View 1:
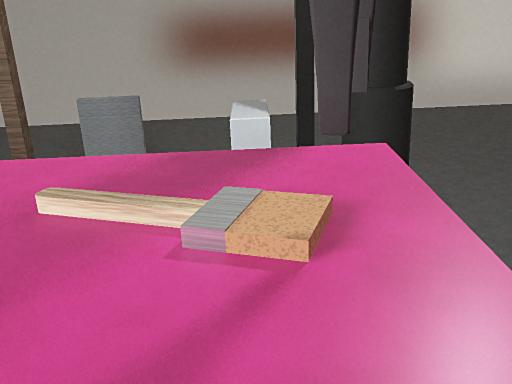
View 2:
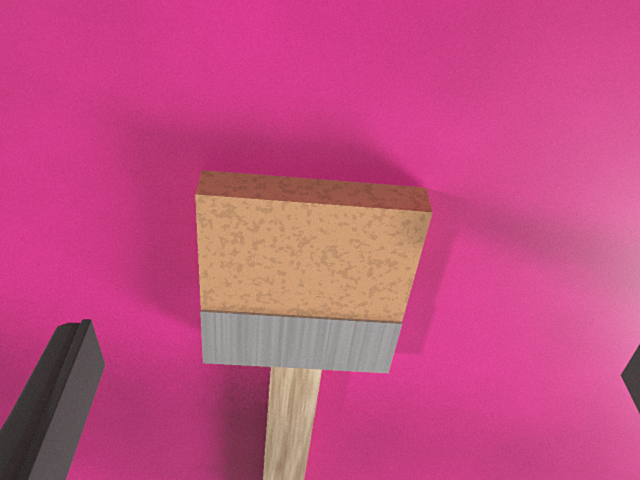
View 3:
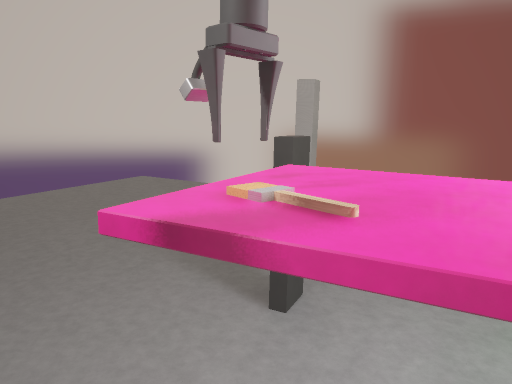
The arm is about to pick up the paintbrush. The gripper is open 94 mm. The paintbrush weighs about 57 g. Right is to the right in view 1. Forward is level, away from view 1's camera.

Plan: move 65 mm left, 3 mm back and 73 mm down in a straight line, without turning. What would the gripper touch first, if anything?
The paintbrush
